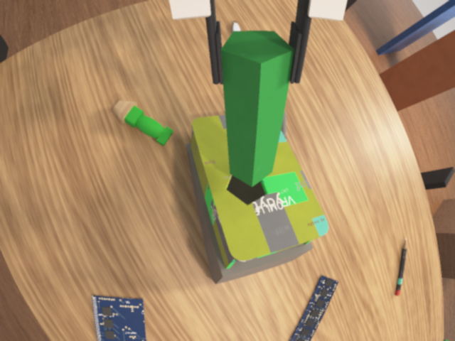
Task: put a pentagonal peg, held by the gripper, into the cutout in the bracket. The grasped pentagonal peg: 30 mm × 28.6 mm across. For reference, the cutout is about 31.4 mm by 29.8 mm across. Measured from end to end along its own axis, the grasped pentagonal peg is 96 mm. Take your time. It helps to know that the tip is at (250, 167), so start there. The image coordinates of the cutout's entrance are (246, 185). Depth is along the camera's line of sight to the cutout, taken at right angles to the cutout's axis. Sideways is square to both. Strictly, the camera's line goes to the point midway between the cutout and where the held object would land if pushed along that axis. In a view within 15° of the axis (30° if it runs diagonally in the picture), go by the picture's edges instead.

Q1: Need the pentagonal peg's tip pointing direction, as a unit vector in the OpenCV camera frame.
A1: [0.05, 0.52, 0.85]

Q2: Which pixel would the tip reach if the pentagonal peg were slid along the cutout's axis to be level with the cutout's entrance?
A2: (246, 178)

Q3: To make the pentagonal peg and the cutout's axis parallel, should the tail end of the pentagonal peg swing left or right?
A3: Right

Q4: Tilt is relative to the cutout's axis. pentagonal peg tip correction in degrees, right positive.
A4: -10

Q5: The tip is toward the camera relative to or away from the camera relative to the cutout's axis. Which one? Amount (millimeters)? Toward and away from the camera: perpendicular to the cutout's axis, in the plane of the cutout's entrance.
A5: 5.7 mm away

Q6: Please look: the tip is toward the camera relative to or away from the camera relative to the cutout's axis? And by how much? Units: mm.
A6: 5.7 mm away

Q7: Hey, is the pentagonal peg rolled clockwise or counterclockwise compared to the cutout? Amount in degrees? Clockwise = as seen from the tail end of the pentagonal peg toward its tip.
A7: 2° counterclockwise

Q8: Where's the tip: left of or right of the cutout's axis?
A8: Left

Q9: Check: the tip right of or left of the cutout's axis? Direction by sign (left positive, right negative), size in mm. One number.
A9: 2.7

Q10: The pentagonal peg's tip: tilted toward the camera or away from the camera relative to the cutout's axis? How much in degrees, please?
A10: 7° away
